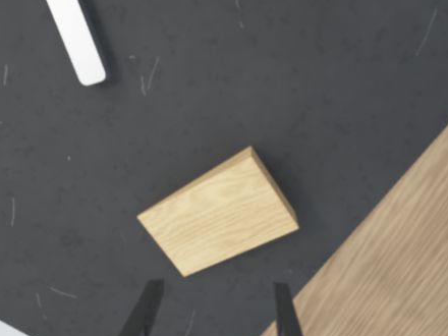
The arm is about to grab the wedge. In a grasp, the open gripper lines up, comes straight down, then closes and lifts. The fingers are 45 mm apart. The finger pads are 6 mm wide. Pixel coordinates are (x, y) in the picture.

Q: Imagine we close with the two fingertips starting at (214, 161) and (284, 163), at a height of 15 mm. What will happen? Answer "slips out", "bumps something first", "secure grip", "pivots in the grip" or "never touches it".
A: slips out
